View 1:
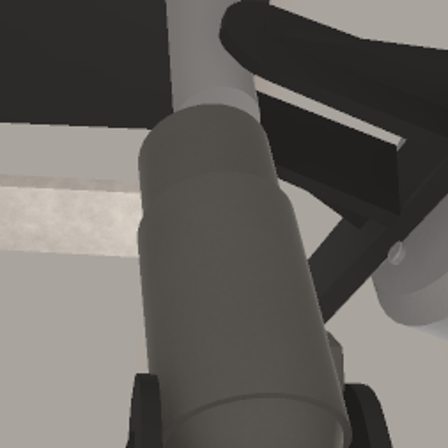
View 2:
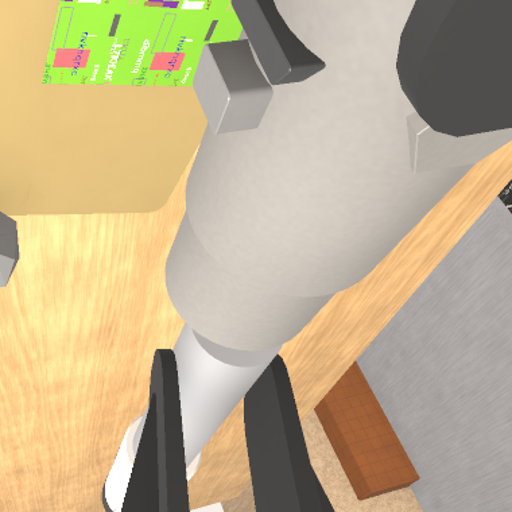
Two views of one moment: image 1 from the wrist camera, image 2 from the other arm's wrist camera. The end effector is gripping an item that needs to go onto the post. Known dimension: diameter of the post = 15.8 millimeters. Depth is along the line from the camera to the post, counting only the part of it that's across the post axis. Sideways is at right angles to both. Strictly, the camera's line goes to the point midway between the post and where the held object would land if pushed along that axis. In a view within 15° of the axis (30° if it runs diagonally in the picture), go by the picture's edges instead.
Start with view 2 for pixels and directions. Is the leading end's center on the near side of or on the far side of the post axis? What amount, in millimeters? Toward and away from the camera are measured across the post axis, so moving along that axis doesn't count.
far side, 1.2 mm
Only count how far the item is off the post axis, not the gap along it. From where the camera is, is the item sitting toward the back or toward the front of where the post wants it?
back
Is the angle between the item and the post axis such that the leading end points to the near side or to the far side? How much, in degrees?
far side, 2°
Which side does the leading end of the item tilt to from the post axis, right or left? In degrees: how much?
left, 2°
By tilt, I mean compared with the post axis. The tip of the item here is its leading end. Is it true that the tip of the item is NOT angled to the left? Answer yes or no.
no
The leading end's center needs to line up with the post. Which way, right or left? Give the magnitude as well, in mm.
right, 3.0 mm
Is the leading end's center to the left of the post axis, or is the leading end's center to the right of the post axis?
left
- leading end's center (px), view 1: x=202, y=157
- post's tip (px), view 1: x=217, y=123
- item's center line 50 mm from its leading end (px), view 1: x=240, y=381
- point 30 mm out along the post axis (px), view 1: x=230, y=236
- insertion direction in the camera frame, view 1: [0.05, -0.77, 0.63]
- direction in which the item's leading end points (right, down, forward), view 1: [0.00, -0.77, 0.63]
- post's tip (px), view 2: x=237, y=323
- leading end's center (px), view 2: x=239, y=281
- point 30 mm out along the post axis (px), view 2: x=307, y=208
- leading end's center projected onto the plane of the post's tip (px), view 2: x=224, y=309
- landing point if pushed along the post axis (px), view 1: x=199, y=128
